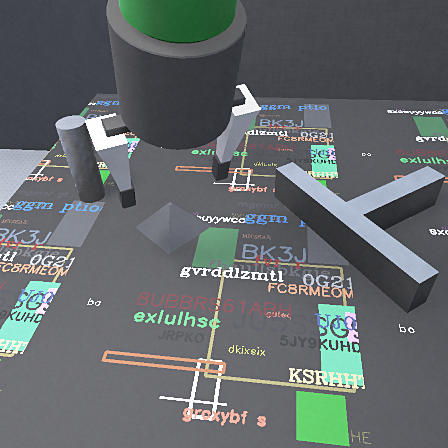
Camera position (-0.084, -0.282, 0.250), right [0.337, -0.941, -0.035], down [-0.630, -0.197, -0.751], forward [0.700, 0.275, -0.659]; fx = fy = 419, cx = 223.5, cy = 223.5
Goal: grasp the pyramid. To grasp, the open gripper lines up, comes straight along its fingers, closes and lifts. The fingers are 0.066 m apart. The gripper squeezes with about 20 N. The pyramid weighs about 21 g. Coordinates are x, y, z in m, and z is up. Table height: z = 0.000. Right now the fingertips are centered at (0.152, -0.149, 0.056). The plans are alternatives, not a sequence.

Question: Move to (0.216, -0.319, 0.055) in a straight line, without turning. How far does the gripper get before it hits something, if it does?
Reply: All the way

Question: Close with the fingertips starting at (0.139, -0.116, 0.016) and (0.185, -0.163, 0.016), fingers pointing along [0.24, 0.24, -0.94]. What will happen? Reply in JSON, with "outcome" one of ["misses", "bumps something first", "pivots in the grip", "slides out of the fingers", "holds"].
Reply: {"outcome": "slides out of the fingers"}

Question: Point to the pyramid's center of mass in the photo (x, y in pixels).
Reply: (172, 220)
